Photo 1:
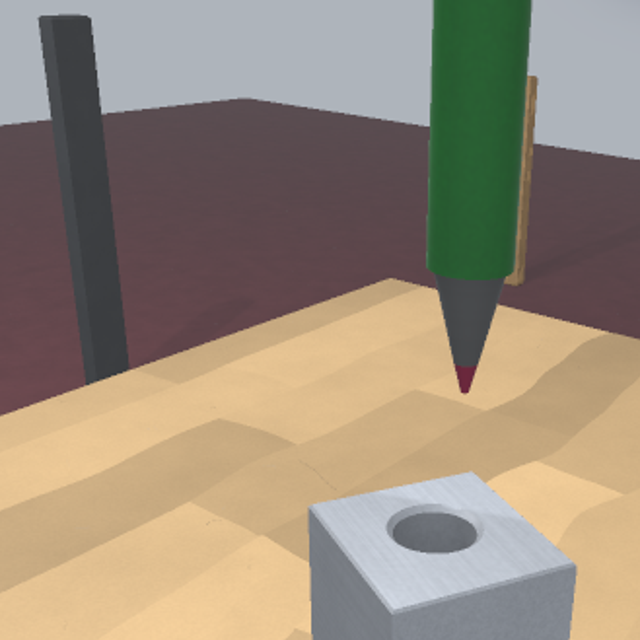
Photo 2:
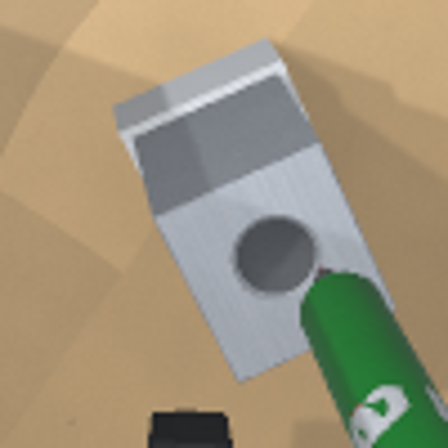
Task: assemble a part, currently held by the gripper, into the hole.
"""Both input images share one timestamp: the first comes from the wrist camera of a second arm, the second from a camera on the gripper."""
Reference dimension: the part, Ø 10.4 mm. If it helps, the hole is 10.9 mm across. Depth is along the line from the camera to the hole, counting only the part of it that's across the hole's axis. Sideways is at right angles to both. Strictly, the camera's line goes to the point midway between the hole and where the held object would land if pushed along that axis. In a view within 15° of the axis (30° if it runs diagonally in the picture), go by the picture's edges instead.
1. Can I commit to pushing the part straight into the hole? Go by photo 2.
Not yet. Shift the part 4.6 mm to the left and 2.3 mm away from the viewer. Then push it straight in.
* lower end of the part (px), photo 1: x=464, y=392
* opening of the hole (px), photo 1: x=435, y=527
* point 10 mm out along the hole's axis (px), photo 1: x=437, y=458
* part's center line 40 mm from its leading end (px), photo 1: x=480, y=47
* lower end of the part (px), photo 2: x=321, y=270
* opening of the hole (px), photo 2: x=277, y=258
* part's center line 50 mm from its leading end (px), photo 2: x=399, y=426
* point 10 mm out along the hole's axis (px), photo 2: x=287, y=282
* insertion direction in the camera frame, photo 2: [-0.28, -0.39, 0.88]
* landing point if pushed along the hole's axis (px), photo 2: x=301, y=230
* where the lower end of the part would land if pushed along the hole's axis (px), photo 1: x=459, y=512
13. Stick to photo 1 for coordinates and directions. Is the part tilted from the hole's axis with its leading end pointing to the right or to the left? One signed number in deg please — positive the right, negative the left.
0
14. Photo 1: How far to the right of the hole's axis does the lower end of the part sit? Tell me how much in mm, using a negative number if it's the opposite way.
3.0
